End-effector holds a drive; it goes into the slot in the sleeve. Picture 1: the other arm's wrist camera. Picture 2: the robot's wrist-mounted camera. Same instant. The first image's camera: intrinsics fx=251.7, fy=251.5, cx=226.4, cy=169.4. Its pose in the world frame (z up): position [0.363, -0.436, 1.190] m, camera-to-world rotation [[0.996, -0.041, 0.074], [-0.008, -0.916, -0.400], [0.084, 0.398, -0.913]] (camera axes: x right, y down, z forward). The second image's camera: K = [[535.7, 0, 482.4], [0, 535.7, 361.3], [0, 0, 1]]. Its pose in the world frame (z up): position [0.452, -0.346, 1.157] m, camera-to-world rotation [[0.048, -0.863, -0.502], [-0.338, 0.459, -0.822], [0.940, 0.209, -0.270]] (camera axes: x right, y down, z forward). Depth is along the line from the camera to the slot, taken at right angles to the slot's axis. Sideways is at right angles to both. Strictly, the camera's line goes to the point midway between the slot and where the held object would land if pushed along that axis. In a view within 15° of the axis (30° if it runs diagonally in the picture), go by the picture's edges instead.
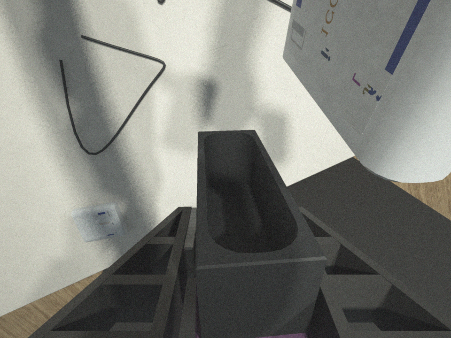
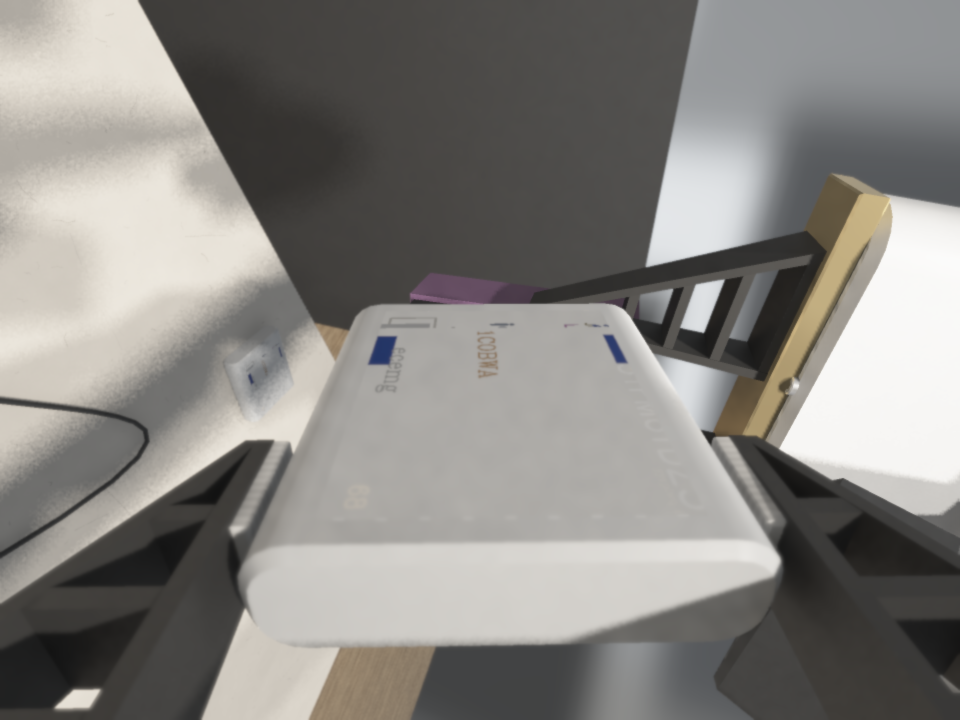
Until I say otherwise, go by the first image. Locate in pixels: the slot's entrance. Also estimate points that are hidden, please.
(237, 170)

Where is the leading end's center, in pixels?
(339, 99)

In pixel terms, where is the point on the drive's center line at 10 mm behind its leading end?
(355, 60)

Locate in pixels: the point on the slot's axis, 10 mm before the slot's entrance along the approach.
(238, 137)

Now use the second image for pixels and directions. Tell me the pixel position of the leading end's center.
(492, 336)

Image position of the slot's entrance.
(499, 387)

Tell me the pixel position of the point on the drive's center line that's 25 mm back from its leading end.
(497, 399)

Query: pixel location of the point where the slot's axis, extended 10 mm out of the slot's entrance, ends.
(491, 406)

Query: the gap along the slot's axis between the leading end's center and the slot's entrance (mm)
20.0

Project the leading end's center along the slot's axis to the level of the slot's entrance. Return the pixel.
(511, 301)

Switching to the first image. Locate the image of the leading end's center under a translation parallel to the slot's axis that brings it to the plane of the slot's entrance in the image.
(325, 168)

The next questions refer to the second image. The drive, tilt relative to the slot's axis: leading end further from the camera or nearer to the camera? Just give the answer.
Further

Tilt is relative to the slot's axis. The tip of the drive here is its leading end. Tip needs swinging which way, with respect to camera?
Toward the camera.

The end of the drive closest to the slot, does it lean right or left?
It leans left.

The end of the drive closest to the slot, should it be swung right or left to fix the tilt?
It should be swung right.

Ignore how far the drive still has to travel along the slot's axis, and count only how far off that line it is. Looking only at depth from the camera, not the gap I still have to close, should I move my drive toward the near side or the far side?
Toward the far side.

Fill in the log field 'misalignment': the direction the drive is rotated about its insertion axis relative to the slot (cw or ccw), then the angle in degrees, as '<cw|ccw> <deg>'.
ccw 2
